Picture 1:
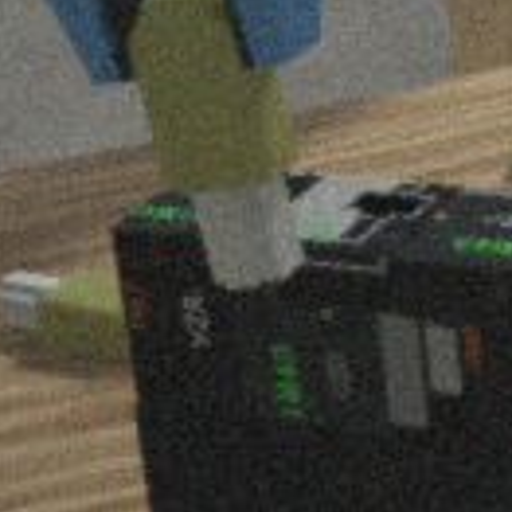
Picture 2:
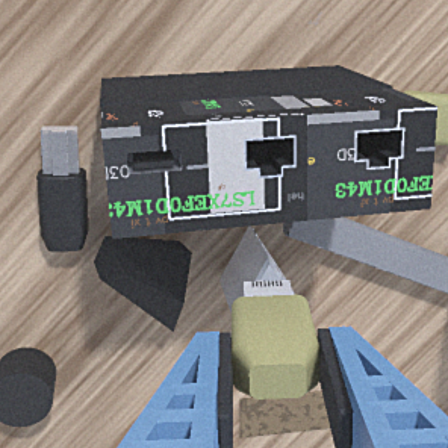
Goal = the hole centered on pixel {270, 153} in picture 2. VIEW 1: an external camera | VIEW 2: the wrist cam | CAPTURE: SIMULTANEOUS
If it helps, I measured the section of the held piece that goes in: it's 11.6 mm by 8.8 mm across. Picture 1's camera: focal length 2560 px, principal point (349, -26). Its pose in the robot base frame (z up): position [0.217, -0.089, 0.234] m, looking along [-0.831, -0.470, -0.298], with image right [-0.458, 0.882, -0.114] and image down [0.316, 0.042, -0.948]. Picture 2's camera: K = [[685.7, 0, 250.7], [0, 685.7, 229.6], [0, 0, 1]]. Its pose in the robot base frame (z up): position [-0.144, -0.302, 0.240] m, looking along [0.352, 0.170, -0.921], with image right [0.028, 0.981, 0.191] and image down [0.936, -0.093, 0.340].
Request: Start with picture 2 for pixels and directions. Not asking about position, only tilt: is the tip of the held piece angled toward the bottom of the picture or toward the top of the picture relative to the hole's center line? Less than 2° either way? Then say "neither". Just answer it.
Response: neither

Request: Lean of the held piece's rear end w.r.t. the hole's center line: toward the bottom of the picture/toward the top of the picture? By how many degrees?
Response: 1° up

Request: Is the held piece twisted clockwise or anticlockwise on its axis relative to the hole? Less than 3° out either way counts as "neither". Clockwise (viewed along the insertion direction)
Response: neither

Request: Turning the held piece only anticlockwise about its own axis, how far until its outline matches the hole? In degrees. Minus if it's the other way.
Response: 0

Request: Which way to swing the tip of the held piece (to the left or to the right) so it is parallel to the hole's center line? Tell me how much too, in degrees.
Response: 9° left

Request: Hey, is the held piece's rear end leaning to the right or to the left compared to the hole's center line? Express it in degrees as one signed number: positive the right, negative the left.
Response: -9

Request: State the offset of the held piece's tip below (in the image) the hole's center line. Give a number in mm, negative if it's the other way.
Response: 35.3

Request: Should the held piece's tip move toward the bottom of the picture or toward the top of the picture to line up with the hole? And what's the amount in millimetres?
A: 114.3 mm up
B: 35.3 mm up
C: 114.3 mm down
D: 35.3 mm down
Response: B

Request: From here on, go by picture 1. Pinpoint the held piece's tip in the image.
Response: (260, 273)

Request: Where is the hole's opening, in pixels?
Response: (388, 203)

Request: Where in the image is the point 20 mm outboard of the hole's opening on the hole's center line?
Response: (373, 82)

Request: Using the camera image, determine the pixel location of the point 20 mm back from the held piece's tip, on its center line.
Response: (225, 142)

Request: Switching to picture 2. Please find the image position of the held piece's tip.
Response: (266, 292)

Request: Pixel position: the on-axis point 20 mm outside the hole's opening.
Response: (290, 175)

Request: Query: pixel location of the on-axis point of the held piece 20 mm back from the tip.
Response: (271, 328)

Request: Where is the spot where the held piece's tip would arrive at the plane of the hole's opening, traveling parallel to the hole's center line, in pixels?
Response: (263, 285)

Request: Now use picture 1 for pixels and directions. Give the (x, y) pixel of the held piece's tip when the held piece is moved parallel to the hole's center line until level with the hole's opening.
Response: (263, 298)

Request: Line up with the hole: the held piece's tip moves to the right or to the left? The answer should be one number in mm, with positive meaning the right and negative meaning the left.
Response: 20.1

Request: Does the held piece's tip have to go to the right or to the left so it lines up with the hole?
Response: right
